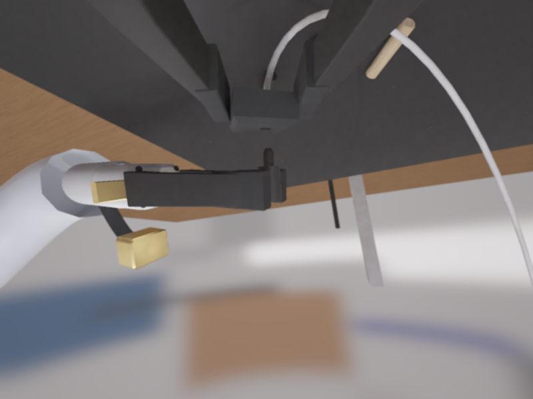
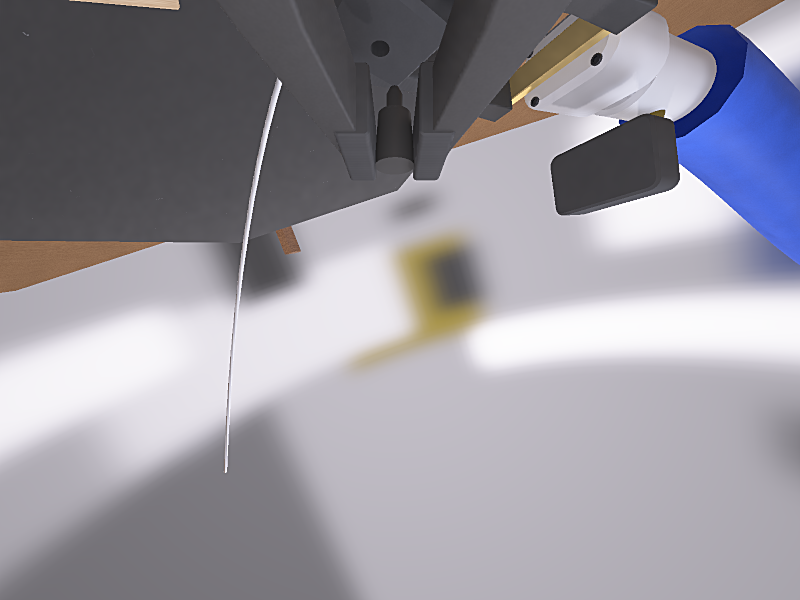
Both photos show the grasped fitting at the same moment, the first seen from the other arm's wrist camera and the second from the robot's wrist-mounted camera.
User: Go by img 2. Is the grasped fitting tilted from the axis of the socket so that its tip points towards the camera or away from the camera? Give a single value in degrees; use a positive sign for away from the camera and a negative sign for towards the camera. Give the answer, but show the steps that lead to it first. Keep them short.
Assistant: If it were straight, the grasped fitting would be seen about 52° from end-on
It's seen about 55° from end-on
Its back end leans 55 - 52 = 3° away from the camera, so its tip points towards the camera
Answer: -3
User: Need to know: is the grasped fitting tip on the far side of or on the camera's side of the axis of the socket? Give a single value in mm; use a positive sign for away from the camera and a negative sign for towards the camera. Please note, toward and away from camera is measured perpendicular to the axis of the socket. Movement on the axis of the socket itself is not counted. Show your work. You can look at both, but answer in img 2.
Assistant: Img 2: tip at (394, 88), socket at (380, 48)
Img 1: tip at (268, 148), socket at (265, 128)
Let g be the gap along the axis, d the offset away from img 2's camera, and s the offset to the right in img 2
s ≈ 5.5 mm
In img 2 it looks 11.8 mm out along the axis: 0.74 g + 0.67 d - 0.02 s = 11.8
In img 1 it looks 10.8 mm out along the axis: 0.99 g - 0.06 d - 0.14 s = 10.8
Solving: g = 12.0 mm, d = 4.6 mm
Answer: +4.6
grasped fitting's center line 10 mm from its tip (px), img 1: (268, 165)
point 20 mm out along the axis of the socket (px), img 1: (265, 161)
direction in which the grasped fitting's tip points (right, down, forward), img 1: [-0.03, -0.99, -0.15]
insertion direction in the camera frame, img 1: [0.01, -0.98, -0.17]
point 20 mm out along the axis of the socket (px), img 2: (379, 99)
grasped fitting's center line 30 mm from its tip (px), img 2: (394, 164)
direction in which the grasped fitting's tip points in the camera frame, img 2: [0.00, -1.00, 0.01]
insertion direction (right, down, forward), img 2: [0.00, -1.00, 0.05]
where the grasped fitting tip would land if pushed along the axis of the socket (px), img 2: (394, 58)
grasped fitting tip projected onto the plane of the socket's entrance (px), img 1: (268, 126)
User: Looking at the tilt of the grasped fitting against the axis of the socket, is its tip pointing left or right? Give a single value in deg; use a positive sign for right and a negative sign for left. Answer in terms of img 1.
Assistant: -2
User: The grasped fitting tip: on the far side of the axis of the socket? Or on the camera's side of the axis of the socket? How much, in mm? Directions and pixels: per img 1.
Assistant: camera's side, 6.9 mm
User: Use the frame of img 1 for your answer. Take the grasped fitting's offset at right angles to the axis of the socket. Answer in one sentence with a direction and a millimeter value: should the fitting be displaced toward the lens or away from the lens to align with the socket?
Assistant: It should be displaced 6.9 mm away from the lens.
